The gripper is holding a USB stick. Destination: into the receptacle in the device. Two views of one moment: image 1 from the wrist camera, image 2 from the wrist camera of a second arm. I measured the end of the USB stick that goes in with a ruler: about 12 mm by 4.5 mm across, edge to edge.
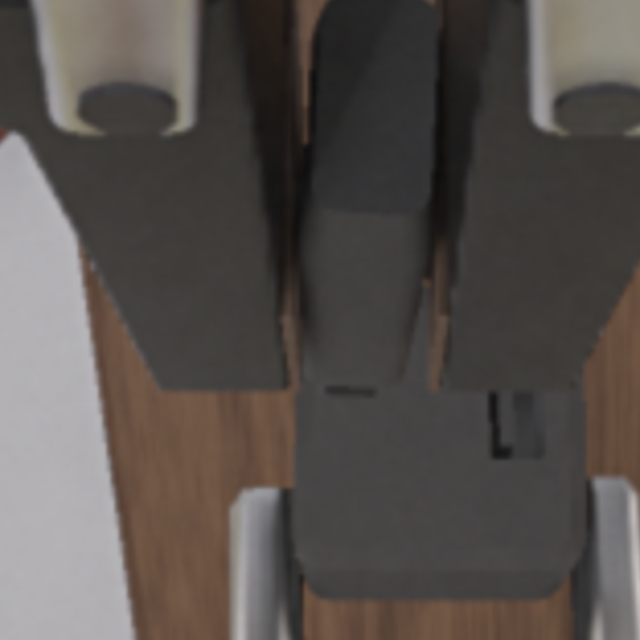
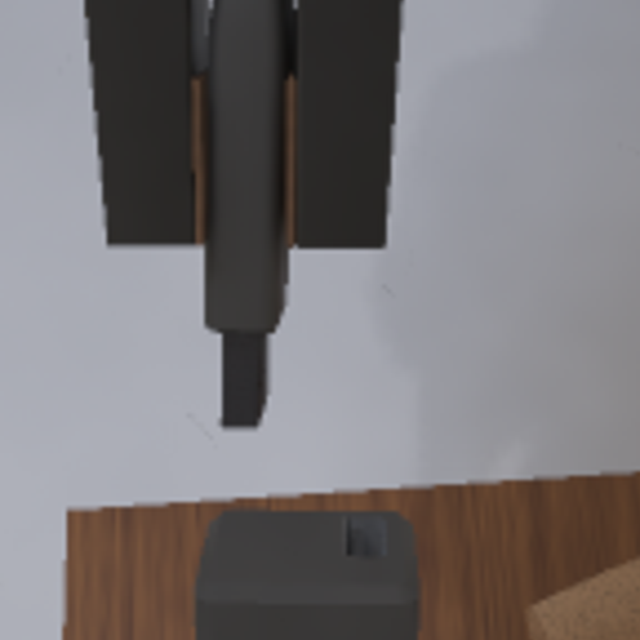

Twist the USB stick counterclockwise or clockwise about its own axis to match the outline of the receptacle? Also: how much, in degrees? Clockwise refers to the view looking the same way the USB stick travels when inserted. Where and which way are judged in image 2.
counterclockwise, 3 degrees

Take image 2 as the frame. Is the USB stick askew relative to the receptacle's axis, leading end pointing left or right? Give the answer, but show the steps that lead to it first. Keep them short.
Leading end at [244, 414]
30 mm back along its center line: [250, 159]
If it were straight, that would be at [239, 159]
The difference has a component of 11.3 px right
At about 8.77 px/mm, that's 11.3 / 8.77 = 1.3 mm
Its tail end leans asin(1.3 / 30) = 2° that way, so its leading end points left
Answer: left

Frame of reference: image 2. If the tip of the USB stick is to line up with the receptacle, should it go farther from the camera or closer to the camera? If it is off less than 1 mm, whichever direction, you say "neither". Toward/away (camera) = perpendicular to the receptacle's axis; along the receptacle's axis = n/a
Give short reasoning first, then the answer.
Image 2: leading end at [244, 414], receptacle at [364, 536]
Image 1: leading end at [352, 328], receptacle at [516, 392]
Let g be the gap along the axis, d the offset away from image 2's camera, and s the offset to the right in image 2
s ≈ -15.0 mm
In image 2 it looks 14.8 mm out along the axis: 0.92 g + 0.38 d + 0.02 s = 14.8
In image 1 it looks 1.4 mm out along the axis: 0.25 g + 0.92 d + 0.31 s = 1.4
Solving: g = 15.4 mm, d = 2.4 mm
Answer: closer
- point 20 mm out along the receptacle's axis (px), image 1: [533, 335]
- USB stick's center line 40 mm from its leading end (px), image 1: [370, 155]
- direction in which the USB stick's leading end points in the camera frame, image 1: [-0.04, 0.14, 0.99]
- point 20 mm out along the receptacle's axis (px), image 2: [367, 383]
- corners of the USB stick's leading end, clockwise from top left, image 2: [232, 399], [267, 401], [257, 430], [220, 428]
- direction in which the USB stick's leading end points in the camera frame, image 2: [-0.04, 0.88, 0.46]
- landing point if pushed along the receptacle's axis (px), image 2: [247, 529]
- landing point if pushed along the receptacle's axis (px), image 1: [354, 372]

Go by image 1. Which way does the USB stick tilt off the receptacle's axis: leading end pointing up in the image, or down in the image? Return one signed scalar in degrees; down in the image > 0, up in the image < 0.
1

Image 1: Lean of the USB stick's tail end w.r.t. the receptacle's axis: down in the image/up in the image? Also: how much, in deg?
up, 1 degree
